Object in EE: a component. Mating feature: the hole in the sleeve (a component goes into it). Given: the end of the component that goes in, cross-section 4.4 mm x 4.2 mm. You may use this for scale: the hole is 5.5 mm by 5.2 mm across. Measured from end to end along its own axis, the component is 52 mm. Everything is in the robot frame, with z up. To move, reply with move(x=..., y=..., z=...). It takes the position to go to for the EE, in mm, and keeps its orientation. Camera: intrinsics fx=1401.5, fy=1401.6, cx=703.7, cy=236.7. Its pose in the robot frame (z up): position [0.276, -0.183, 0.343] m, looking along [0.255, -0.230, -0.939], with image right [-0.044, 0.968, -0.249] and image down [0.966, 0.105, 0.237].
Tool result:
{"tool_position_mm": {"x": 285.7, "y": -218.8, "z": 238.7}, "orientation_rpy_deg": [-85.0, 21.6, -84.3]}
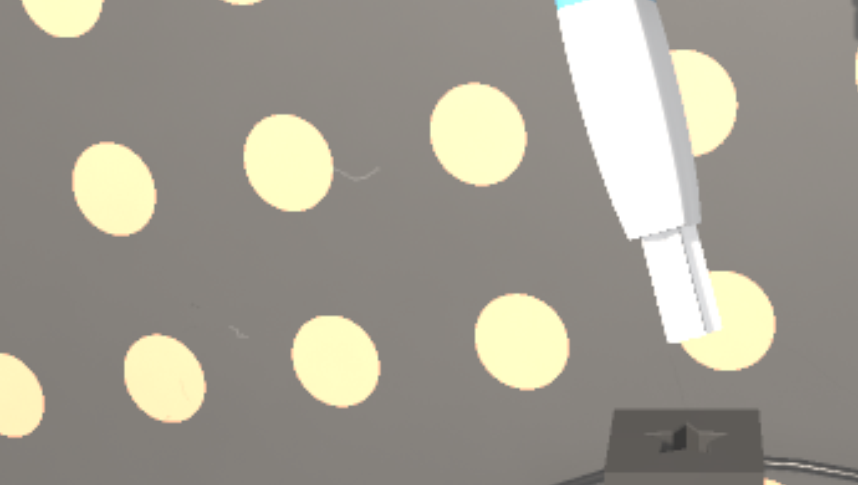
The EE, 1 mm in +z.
move(x=285.7, y=-218.8, z=239.7)

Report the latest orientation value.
[-85.0, 21.6, -84.3]
